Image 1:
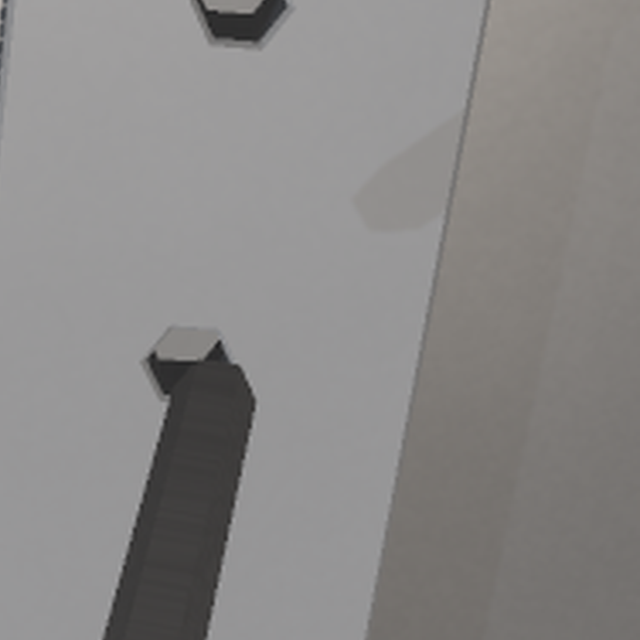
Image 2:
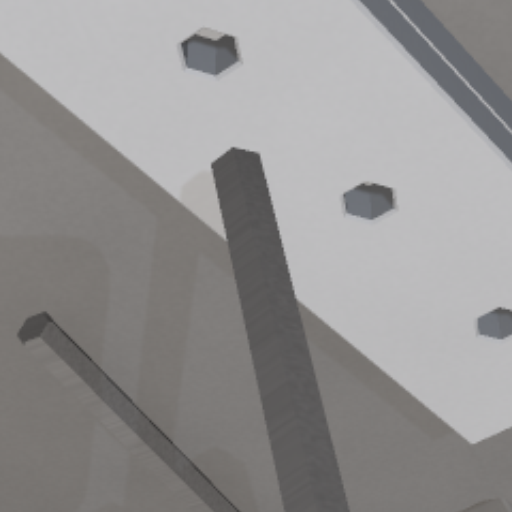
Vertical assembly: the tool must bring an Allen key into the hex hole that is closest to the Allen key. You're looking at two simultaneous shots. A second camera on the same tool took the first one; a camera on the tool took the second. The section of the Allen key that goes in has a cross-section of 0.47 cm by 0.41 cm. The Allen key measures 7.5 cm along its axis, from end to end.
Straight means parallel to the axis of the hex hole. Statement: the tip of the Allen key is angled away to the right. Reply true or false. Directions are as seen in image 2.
false
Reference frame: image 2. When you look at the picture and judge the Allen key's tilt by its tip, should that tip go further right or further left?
The tip should go further right.
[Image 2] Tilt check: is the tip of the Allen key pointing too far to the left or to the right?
left
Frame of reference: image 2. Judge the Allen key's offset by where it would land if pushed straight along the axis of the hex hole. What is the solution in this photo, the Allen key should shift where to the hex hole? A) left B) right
A
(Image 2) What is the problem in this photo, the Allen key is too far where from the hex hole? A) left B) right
B
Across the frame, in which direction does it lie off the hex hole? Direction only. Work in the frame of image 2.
right
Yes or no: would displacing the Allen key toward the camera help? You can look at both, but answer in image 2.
Yes
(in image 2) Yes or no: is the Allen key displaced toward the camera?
No
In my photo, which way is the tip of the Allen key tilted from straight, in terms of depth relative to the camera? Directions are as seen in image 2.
Away from the camera
